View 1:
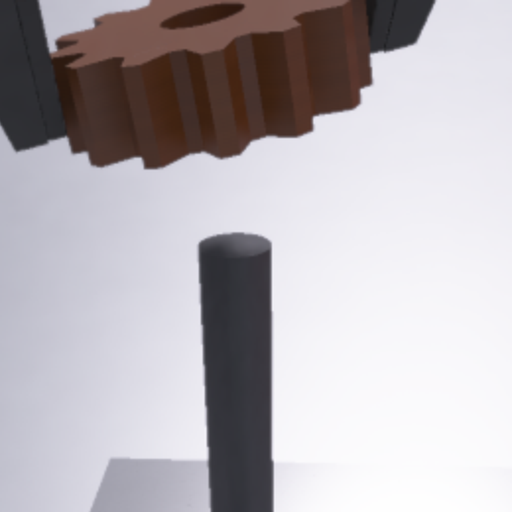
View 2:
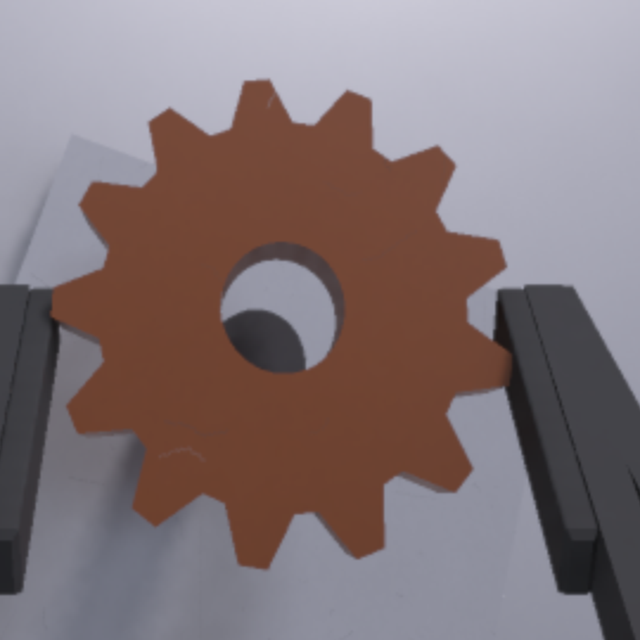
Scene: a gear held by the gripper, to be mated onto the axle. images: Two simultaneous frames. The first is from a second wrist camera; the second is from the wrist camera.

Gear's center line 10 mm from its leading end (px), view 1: [203, 20]
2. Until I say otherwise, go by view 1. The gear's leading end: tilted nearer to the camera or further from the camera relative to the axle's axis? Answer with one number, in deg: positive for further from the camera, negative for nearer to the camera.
1
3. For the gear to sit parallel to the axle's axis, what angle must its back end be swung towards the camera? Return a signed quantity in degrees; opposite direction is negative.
-1
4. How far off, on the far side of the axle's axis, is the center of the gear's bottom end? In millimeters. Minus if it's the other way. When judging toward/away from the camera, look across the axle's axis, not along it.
2
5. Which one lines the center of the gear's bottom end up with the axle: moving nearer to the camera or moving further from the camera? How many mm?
Nearer, 2 mm
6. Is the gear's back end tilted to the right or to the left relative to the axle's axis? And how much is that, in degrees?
Left, 9°
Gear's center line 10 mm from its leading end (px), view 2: [282, 307]
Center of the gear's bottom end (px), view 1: [219, 112]
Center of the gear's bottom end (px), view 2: [277, 320]
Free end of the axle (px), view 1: [234, 244]
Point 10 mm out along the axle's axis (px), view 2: [277, 354]
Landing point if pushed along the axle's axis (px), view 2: [247, 334]
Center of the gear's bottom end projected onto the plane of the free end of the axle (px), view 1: [223, 239]
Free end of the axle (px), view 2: [257, 361]
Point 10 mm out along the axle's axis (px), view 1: [232, 161]
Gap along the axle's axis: 15 mm
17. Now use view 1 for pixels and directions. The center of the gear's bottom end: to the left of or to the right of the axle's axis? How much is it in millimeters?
Left, 1 mm
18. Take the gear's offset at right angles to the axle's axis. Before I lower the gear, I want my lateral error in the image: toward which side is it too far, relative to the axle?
The left.
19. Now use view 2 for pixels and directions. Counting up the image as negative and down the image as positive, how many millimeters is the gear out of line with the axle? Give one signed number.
-3 mm
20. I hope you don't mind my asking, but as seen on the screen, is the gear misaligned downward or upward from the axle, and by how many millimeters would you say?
Upward, 3 mm
